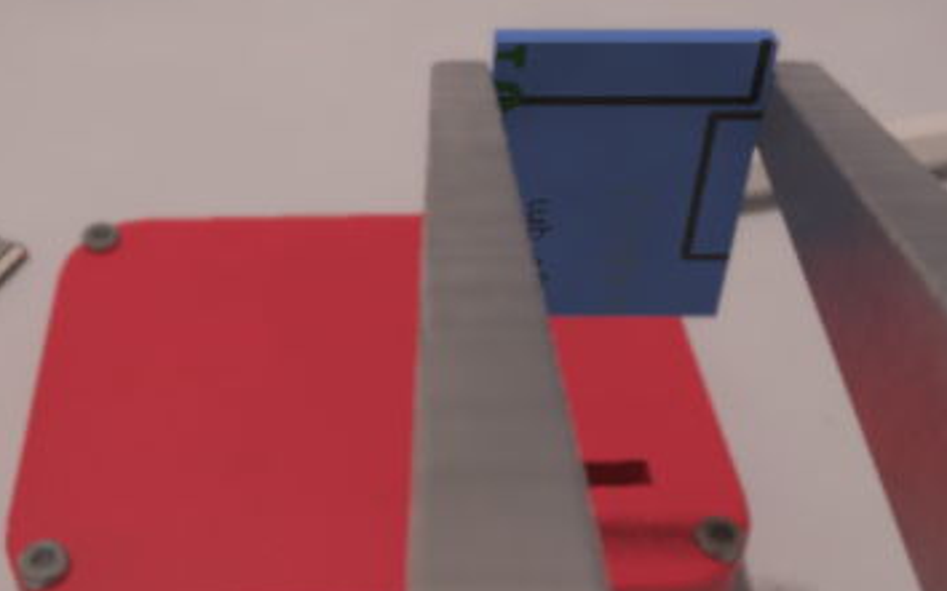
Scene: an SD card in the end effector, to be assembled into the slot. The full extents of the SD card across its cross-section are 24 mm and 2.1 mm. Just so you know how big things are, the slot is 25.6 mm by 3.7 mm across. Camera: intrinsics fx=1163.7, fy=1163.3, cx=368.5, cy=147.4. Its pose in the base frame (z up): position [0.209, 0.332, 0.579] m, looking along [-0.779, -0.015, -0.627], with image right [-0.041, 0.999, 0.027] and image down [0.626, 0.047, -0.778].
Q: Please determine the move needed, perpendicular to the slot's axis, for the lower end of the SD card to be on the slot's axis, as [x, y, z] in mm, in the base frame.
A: [-4.2, -0.4, 0.0]
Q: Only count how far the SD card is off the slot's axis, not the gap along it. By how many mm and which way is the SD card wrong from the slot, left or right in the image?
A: 1.4 mm right
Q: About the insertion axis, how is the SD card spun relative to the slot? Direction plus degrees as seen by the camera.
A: CW 3°
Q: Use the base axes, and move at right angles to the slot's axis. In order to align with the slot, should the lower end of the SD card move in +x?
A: No
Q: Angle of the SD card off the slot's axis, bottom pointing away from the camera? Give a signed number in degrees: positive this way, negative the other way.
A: -4
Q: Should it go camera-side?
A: No.
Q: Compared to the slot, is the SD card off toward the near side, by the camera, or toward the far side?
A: Toward the near side, 3.9 mm.
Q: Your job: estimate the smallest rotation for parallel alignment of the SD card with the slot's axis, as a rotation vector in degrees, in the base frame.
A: [-2, 4, 0]
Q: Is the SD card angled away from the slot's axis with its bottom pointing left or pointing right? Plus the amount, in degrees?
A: Right, 3 deg
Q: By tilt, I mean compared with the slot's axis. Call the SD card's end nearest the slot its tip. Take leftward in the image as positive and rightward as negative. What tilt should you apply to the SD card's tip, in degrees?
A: 3°
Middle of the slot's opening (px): [546, 475]
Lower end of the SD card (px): [594, 311]
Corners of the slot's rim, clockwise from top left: [440, 466], [646, 459], [653, 485], [444, 492]
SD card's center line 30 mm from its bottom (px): [632, 54]
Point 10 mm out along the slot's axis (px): [557, 424]
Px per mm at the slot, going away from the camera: 6.8
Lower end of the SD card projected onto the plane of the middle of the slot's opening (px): [552, 505]
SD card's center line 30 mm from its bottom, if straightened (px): [647, 68]
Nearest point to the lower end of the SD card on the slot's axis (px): [586, 282]
